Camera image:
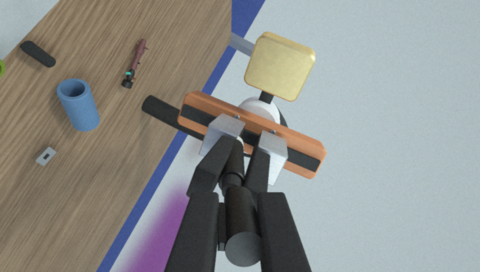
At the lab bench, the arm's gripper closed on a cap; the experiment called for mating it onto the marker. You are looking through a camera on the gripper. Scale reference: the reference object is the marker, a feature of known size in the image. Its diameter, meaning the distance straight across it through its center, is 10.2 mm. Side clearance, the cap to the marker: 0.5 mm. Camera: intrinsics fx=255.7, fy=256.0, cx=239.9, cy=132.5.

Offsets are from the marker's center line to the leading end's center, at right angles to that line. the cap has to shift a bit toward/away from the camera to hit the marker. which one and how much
away, 0.9 mm

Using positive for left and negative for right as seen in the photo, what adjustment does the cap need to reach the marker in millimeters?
+3.4 mm

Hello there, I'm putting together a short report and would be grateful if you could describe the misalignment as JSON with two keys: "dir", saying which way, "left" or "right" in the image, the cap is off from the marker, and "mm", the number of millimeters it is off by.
{"dir": "right", "mm": 3.4}

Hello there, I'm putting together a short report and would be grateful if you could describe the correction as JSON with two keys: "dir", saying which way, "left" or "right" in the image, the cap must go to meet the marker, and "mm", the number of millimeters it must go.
{"dir": "left", "mm": 3.4}

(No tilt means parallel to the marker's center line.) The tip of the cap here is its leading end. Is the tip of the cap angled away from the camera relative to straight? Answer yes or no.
yes

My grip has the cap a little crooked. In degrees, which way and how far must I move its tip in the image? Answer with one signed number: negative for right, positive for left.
-4°
